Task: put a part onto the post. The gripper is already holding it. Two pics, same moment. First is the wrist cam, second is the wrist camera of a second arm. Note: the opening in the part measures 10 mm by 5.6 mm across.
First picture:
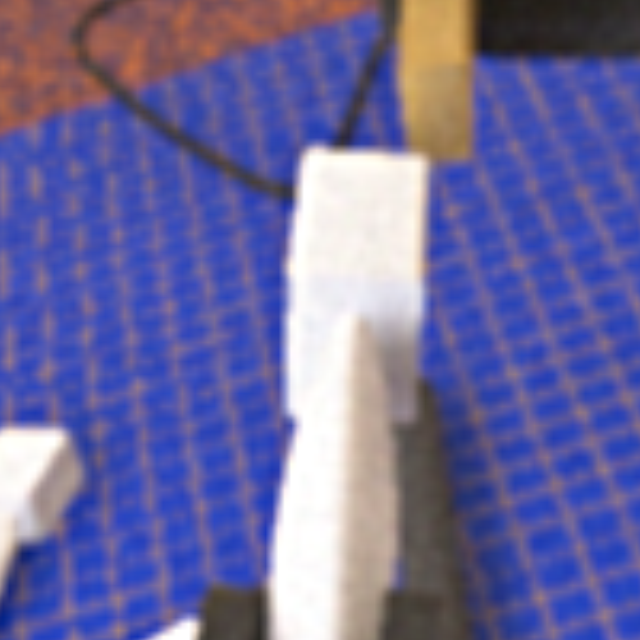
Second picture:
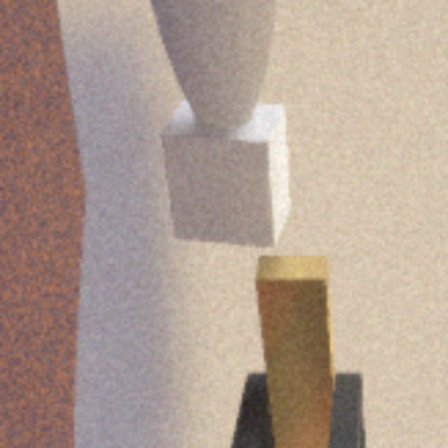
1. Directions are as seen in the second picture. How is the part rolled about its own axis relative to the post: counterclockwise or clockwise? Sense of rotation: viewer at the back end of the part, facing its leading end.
clockwise
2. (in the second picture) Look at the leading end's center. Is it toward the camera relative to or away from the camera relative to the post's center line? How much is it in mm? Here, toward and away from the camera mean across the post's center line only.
away, 8.1 mm
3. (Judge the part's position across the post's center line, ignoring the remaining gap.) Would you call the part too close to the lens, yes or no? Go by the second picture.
No
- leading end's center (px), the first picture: (365, 223)
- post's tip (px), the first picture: (435, 114)
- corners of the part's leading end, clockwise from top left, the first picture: (306, 148), (430, 155), (421, 295), (303, 288)
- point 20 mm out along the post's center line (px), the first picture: (429, 263)
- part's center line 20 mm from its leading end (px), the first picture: (351, 375)
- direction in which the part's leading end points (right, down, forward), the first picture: [0.00, -0.67, 0.75]
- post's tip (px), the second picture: (292, 267)
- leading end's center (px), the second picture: (233, 224)
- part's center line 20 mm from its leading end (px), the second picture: (221, 99)
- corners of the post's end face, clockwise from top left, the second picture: (259, 255), (328, 255), (326, 279), (254, 279)
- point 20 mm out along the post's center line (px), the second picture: (282, 141)
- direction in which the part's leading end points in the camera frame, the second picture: [-0.02, 0.78, 0.63]
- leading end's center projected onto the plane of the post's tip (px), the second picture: (234, 239)
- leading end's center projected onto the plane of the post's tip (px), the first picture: (366, 204)
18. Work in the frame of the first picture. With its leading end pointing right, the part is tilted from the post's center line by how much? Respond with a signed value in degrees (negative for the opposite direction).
0
